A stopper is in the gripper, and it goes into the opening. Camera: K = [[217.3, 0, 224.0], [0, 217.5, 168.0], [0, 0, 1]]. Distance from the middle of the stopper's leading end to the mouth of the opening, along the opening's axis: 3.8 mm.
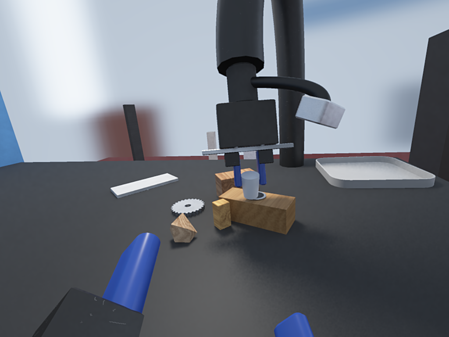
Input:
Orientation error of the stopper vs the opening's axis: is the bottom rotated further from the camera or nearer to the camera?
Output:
further
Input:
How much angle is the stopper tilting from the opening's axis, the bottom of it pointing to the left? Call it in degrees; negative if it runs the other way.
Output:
1
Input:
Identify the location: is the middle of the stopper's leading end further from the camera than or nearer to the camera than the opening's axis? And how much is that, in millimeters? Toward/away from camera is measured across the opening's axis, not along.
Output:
Can't tell exactly from this view: probably between 20.0 mm nearer and 4.0 mm nearer. A closer look or another angle would help.
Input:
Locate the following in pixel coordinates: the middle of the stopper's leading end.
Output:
[250, 195]
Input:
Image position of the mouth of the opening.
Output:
[255, 195]
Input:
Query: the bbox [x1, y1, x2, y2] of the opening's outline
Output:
[247, 191, 264, 198]
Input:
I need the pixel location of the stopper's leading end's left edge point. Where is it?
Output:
[243, 195]
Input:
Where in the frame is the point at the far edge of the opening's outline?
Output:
[255, 191]
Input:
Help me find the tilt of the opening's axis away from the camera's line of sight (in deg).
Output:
67°
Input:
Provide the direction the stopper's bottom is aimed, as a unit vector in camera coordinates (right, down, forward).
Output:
[0.08, 0.89, 0.44]
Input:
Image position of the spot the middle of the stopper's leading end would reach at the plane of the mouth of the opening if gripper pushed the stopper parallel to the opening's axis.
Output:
[250, 197]
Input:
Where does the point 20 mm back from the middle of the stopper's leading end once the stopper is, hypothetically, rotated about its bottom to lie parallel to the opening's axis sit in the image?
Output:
[250, 182]
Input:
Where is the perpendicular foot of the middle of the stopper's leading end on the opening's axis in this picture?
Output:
[255, 192]
